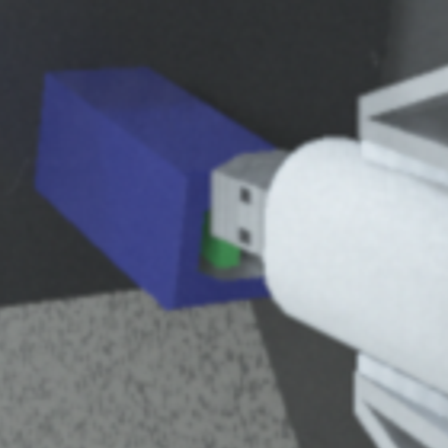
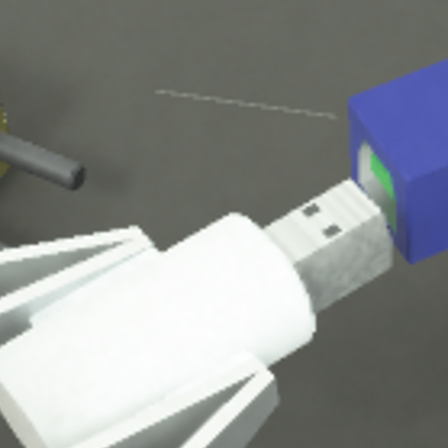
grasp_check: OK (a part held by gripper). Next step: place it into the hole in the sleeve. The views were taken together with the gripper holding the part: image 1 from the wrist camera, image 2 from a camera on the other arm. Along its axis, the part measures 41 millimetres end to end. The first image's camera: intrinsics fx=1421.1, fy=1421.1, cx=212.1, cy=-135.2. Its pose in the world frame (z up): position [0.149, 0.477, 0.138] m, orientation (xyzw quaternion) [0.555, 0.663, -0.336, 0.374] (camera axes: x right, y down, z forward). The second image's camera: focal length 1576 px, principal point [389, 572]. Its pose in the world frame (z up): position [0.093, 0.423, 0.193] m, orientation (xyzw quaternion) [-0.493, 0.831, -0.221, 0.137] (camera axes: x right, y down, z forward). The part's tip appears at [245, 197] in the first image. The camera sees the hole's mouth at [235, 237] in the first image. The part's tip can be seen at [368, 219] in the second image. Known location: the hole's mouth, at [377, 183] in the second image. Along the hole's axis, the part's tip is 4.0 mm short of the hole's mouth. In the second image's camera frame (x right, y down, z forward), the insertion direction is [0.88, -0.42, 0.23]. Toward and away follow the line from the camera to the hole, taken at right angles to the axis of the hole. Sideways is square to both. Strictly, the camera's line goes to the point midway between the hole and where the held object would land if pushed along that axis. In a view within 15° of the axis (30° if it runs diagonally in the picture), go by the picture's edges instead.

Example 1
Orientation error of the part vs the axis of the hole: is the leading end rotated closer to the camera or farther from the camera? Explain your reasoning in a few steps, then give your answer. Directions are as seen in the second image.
If it were straight, the part would be seen about 72° from end-on
It's seen about 68° from end-on
Its back end leans 72 - 68 = 4° closer to the camera, so its leading end points farther from the camera
Final answer: farther
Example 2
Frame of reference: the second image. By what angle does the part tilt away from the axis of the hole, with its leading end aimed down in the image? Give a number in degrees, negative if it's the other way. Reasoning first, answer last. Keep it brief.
Leading end at [368, 219]
30 mm back along its center line: [122, 365]
If it were straight, that would be at [99, 330]
The difference has a component of 40.5 px down in the image
At about 10.42 px/mm, that's 40.5 / 10.42 = 3.9 mm
Its back end leans asin(3.9 / 30) = 7° that way, so its leading end points up in the image
Final answer: -7
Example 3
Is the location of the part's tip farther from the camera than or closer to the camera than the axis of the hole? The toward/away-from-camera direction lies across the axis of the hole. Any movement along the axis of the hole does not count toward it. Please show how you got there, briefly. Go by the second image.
The second image: leading end at [368, 219], hole at [377, 183]
The first image: leading end at [245, 197], hole at [235, 237]
Let g be the gap along the axis, d the offset away from the second image's camera, and s the offset downward in the second image
s ≈ 3.0 mm
In the second image it looks 2.1 mm out along the axis: 0.95 g + 0.32 d = 2.1
In the first image it looks -1.4 mm out along the axis: 0.62 g + 0.78 d + 0.05 s = -1.4
Solving: g = 3.9 mm, d = -5.1 mm
Final answer: closer
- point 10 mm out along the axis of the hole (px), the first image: [292, 281]
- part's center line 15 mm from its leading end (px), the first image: [344, 236]
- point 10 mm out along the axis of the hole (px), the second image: [293, 217]
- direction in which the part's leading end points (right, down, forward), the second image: [0.80, -0.54, 0.28]
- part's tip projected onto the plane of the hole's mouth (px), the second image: [402, 204]
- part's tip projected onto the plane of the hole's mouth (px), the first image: [224, 182]
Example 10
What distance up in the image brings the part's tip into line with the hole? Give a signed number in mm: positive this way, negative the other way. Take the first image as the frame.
-3.4
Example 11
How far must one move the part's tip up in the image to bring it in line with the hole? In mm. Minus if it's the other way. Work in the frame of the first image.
-3.4
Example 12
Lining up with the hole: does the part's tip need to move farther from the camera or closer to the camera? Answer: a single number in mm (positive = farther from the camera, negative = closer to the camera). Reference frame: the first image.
4.8
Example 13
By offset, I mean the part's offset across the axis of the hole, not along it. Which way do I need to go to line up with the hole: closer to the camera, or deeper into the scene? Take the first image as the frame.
Deeper into the scene.
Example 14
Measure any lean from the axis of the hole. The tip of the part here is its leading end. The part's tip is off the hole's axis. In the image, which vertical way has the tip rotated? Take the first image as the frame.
Down
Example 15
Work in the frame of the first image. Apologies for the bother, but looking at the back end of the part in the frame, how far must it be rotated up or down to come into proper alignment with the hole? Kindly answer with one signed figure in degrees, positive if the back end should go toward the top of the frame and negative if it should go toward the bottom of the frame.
-8°
